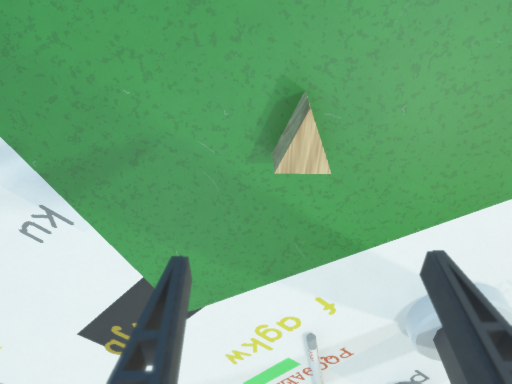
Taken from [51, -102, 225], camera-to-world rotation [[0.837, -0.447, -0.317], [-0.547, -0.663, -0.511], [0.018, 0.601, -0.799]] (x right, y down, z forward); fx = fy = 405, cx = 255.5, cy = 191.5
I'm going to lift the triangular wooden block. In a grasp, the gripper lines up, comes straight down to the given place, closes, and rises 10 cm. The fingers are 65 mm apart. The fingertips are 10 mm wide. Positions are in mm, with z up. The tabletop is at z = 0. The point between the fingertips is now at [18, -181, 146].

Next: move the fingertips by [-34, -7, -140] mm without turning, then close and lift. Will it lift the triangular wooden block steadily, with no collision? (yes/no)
no

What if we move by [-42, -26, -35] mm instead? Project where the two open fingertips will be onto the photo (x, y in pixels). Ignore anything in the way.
[160, 279] and [316, 275]

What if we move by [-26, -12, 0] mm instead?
[149, 321] and [355, 316]

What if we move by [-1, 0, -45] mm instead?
[201, 177] and [376, 173]

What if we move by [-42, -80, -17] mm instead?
[233, 377] and [379, 373]

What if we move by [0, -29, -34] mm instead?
[248, 244] and [417, 240]

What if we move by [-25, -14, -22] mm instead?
[167, 269] and [347, 265]

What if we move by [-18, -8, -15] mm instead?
[168, 268] and [363, 264]
